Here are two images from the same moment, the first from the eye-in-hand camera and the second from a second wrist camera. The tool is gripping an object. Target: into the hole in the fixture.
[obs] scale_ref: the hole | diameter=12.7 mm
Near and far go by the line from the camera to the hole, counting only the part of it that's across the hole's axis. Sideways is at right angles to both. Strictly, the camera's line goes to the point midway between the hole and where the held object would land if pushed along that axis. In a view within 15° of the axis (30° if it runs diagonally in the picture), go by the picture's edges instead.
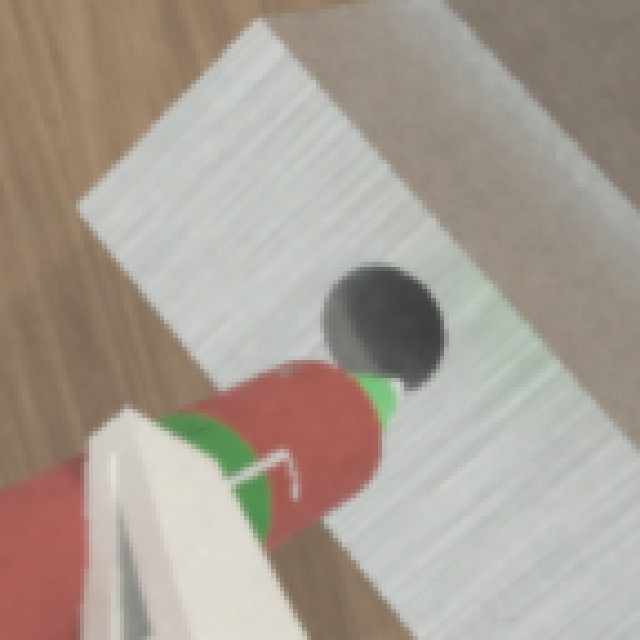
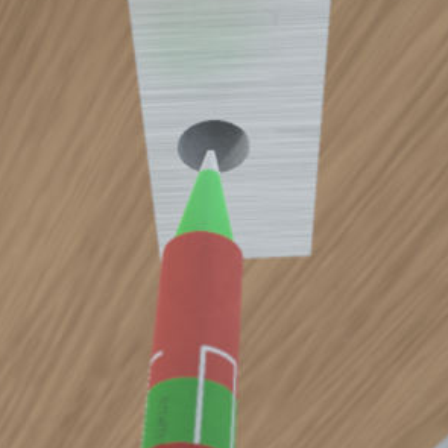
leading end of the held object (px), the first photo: (397, 386)
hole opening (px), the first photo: (383, 329)
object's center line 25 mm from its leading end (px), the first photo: (303, 437)
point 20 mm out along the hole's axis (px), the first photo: (299, 370)
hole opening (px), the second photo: (213, 147)
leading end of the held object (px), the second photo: (210, 152)
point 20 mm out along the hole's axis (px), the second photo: (216, 234)
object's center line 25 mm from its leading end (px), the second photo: (201, 270)
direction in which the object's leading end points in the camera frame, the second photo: [0.07, -0.81, 0.59]
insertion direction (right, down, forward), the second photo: [0.00, -0.81, 0.59]
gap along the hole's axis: 0.69 cm
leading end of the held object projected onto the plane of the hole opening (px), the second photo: (210, 123)
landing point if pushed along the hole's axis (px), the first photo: (424, 371)
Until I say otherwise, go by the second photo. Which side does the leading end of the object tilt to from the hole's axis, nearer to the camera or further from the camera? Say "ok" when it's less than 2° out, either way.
ok
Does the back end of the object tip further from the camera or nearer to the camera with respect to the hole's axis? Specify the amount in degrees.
0°
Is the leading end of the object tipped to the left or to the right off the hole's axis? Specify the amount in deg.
right, 4°
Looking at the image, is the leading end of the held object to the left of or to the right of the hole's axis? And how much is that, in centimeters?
left, 0.05 cm
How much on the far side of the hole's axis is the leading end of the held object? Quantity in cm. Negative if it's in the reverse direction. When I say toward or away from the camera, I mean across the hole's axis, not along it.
-0.55
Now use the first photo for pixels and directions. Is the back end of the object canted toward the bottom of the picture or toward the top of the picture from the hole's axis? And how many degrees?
0°
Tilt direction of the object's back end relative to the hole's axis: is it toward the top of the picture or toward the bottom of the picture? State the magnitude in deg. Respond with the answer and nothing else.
0°
